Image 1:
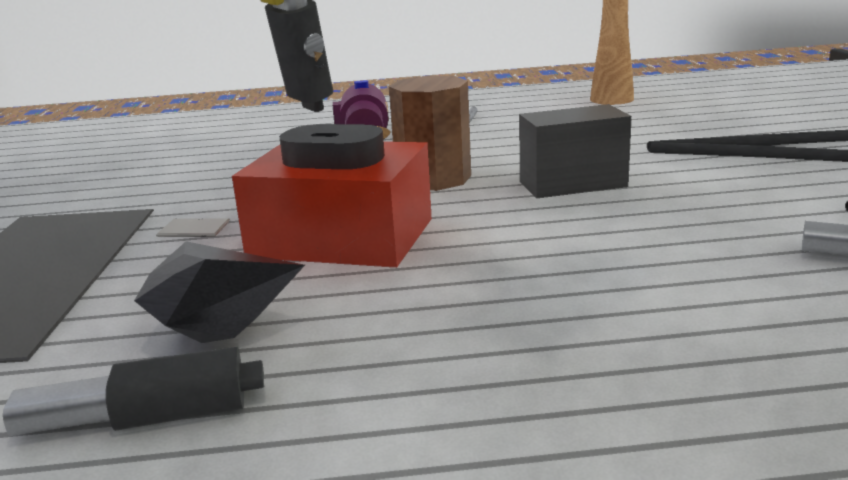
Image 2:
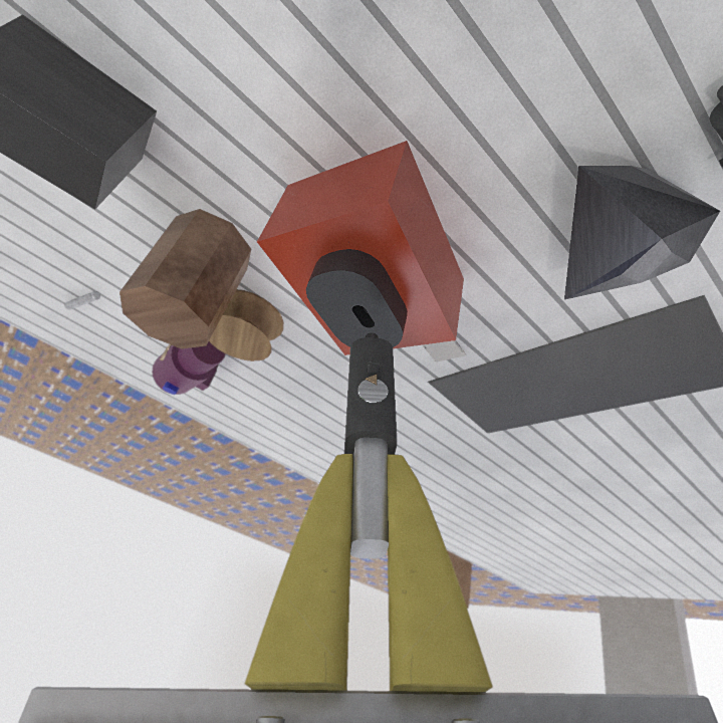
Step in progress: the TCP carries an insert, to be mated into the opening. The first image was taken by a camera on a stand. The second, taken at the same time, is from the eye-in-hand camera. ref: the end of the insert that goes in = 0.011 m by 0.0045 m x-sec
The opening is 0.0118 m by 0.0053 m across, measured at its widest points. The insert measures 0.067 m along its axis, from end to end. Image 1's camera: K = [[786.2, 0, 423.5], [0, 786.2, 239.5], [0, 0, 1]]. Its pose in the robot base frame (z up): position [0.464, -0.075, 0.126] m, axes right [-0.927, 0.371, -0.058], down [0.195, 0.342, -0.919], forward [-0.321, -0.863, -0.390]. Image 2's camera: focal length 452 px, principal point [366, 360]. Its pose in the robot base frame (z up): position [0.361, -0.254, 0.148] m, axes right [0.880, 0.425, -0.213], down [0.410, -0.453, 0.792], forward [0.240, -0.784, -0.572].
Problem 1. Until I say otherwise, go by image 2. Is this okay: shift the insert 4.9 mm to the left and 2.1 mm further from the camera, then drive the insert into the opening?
Not yet. Swing the insert's rear end 10.5° to the left and 7.2° further from the camera, pivoting on its tip. Turn it 30.2° anticlockwise, as seen from its rear end. Then make that move, and slide it straight in.
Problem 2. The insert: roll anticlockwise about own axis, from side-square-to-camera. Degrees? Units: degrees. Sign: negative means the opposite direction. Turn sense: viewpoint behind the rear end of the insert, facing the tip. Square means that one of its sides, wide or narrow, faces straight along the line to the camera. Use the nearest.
-4.1
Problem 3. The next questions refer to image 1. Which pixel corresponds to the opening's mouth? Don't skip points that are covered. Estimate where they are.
[324, 134]
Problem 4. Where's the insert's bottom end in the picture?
[313, 107]
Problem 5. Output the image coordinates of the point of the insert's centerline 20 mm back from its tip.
[302, 58]
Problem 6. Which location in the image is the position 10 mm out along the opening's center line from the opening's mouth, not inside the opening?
[322, 110]
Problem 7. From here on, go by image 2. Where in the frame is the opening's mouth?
[363, 316]
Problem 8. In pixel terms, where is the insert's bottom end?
[370, 343]
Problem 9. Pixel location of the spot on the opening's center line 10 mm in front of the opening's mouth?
[357, 338]
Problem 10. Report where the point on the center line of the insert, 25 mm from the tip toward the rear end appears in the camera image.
[370, 405]
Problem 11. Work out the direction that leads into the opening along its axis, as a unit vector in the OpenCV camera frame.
[0.21, -0.79, 0.57]
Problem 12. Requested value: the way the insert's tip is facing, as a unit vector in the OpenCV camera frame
[0.01, -0.75, 0.66]
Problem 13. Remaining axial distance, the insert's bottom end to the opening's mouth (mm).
12.2 mm
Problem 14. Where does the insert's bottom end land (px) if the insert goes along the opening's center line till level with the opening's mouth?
[378, 316]
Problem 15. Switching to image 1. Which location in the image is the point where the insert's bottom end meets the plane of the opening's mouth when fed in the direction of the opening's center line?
[316, 138]
